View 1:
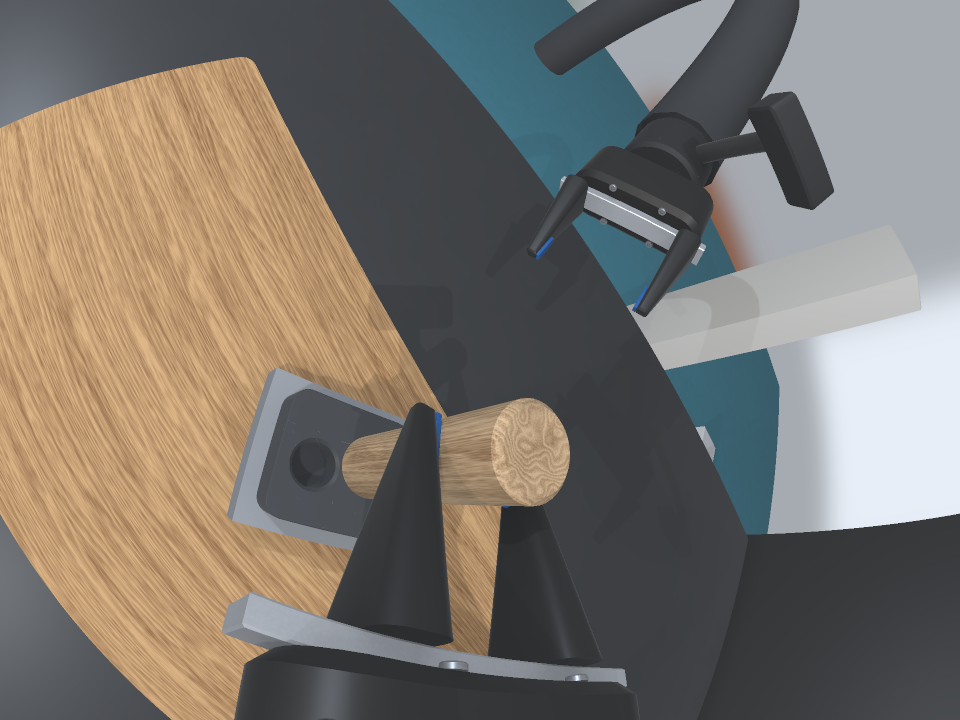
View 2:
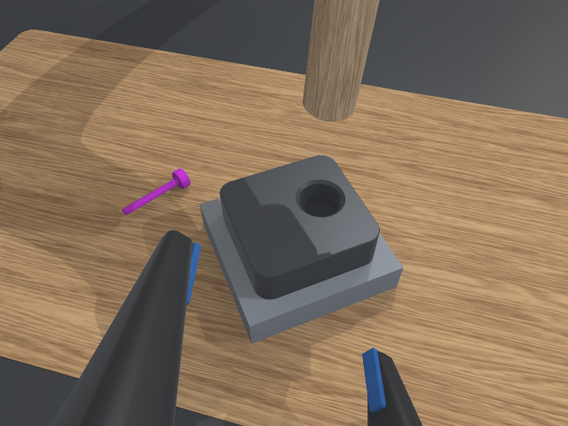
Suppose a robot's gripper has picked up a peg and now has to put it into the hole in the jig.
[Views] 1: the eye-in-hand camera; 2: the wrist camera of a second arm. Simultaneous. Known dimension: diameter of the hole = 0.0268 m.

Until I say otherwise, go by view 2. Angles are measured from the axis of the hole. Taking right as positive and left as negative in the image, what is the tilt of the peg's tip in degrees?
-4°
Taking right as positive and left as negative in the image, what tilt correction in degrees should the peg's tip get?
4°
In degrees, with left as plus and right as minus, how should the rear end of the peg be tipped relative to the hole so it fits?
+4°
